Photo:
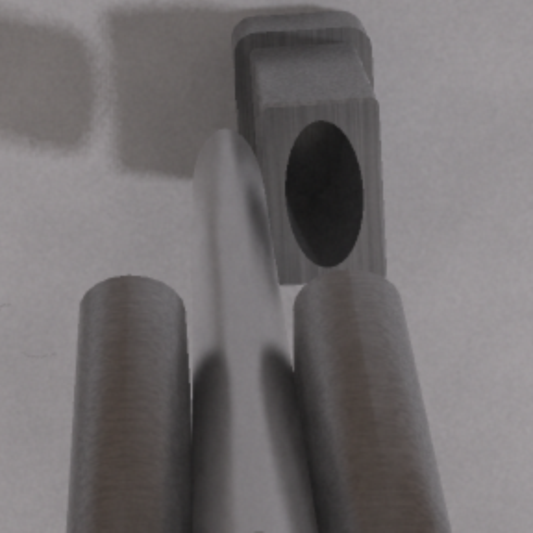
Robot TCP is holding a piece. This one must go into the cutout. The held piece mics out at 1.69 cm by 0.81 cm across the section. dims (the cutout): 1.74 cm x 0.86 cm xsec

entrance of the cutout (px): (324, 194)
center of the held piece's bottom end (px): (228, 203)
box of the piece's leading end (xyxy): [191, 130, 265, 275]
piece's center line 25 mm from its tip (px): (236, 303)
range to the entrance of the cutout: 15.0 cm
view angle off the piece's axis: 21°
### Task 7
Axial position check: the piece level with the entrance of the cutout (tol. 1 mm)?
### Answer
yes
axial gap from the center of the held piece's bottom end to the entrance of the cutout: 0.8 mm
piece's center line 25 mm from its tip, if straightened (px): (240, 323)
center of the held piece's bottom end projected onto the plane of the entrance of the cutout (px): (228, 199)
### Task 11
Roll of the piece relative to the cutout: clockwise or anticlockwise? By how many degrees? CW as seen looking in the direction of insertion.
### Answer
clockwise, 1°
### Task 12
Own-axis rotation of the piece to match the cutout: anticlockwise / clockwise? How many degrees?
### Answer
anticlockwise, 1°
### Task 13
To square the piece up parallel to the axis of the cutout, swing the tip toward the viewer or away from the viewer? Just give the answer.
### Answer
toward
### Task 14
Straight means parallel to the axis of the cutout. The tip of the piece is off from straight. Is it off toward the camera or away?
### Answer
away
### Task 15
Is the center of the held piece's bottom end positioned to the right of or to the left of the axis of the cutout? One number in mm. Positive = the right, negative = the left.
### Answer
-10.5
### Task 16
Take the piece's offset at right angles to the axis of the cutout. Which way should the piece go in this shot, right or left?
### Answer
It should go right.
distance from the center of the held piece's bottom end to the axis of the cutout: 10.6 mm
